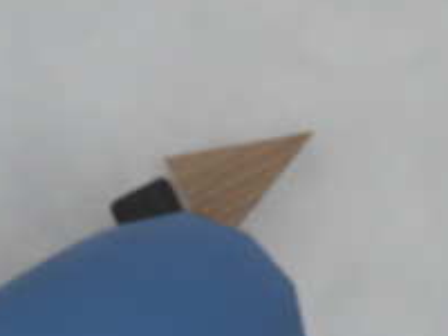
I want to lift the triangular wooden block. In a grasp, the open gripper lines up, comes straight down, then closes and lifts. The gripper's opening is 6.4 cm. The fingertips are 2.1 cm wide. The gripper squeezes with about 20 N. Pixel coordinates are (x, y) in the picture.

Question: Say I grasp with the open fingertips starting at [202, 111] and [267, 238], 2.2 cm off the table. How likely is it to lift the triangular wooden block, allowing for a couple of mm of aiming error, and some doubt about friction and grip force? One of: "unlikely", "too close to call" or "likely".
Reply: too close to call
